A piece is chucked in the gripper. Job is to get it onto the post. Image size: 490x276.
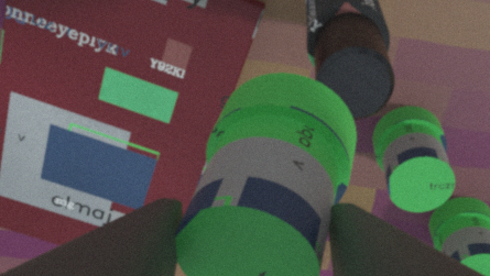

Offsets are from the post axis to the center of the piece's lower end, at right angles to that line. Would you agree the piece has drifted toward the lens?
Yes

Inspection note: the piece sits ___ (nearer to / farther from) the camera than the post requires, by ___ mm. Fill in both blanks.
Nearer to, 4.6 mm

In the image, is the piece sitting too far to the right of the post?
No

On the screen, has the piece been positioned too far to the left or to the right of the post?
It has been positioned too far to the left.

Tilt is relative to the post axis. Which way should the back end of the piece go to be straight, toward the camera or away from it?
Toward the camera, by 6°.

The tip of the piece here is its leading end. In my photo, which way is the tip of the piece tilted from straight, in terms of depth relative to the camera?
Toward the camera

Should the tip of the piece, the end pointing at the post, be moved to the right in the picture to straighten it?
No

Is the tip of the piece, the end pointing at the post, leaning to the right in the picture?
Yes

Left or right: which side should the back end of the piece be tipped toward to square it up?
Right
